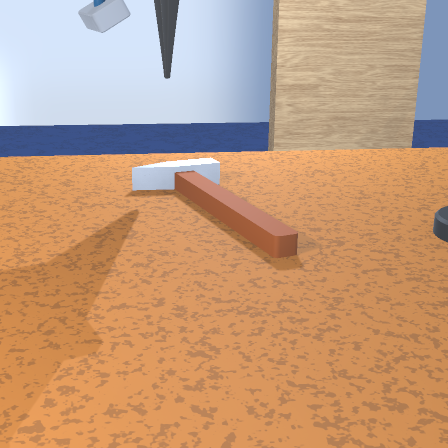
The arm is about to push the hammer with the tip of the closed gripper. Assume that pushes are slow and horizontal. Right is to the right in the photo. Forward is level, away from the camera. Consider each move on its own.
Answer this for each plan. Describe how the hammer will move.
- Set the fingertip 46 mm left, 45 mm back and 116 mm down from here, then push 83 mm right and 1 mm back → It slides, and turns counterclockwise by about 15° (seen from above).
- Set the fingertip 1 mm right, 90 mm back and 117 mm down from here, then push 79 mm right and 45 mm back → It slides, and turns counterclockwise by about 15° (seen from above).
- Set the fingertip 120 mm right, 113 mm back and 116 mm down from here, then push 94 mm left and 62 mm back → It slides, and turns clockwise by about 30° (seen from above).
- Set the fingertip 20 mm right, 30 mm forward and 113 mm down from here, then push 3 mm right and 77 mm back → It slides along with almost no turn.
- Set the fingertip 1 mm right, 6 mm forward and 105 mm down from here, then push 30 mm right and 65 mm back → It slides along with almost no turn.
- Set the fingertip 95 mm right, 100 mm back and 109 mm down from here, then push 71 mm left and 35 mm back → It slides, and turns clockwise by about 30° (seen from above).
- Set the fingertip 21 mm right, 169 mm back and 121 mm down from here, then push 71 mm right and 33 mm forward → It slides, and turns counterclockwise by about 20° (seen from above).
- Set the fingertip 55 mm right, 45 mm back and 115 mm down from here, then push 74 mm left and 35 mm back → It slides, and turns clockwise by about 35° (seen from above).
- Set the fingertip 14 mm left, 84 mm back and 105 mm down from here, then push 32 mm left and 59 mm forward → It slides, and turns clockwise by about 25° (seen from above).
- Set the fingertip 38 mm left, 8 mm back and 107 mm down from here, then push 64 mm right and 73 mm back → It slides, and turns counterclockwise by about 50° (seen from above).
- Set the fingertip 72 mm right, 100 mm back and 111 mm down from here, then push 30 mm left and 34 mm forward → It slides, and turns clockwise by about 5° (seen from above).
